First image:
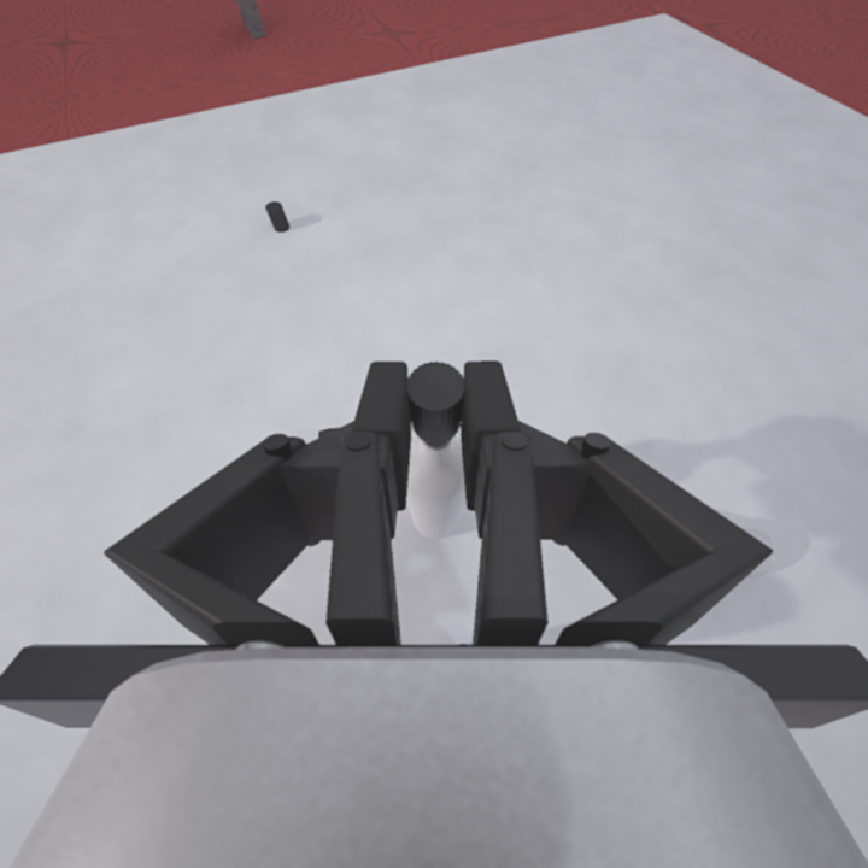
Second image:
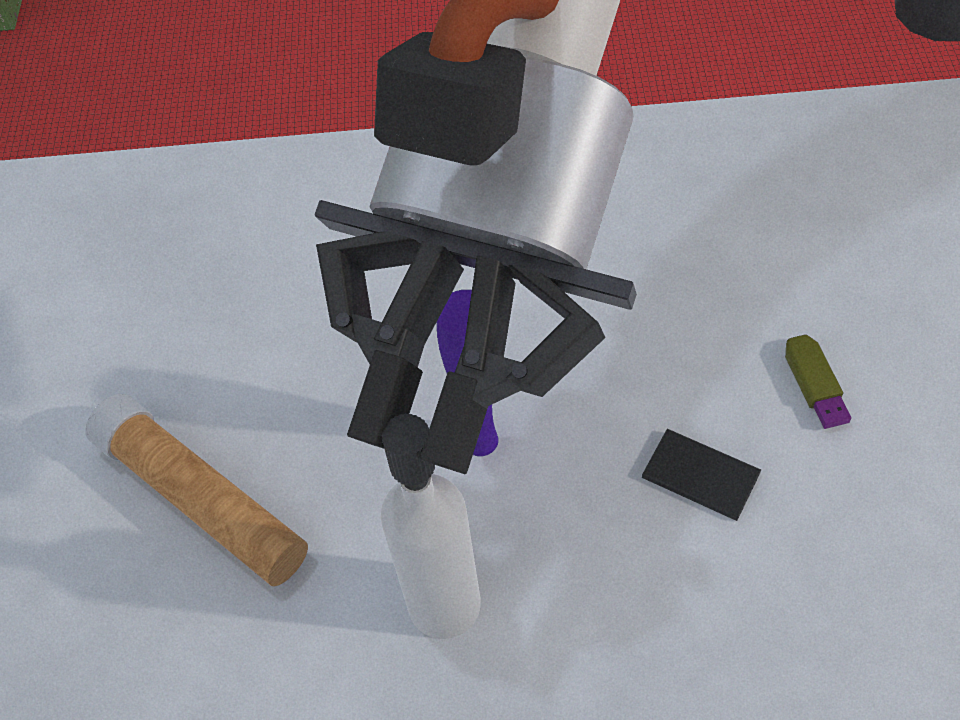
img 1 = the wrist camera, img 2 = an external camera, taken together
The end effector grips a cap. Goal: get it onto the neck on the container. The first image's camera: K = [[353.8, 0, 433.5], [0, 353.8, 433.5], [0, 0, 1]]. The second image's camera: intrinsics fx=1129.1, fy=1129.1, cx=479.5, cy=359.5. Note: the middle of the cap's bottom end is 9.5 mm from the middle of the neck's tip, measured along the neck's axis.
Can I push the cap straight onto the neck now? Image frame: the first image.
Yes. It's lined up and straight, so slide it straight on.
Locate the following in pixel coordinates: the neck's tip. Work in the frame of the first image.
[436, 435]
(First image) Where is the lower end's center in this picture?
[436, 422]
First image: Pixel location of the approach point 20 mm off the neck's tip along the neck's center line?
[436, 404]
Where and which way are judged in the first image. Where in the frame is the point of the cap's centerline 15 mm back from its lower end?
[435, 395]
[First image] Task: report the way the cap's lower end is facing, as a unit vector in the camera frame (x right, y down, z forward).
[0.01, 0.43, 0.90]
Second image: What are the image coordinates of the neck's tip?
[415, 479]
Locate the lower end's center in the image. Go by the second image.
[412, 465]
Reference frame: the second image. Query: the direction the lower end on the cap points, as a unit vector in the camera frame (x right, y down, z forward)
[0.06, 0.55, 0.83]
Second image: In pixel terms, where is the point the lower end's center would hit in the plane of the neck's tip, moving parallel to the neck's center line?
[415, 479]
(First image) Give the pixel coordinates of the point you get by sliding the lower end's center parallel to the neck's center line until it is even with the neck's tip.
[436, 435]
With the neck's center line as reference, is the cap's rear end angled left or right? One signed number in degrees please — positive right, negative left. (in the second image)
0
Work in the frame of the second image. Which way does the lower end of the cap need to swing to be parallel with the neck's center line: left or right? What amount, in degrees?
0°
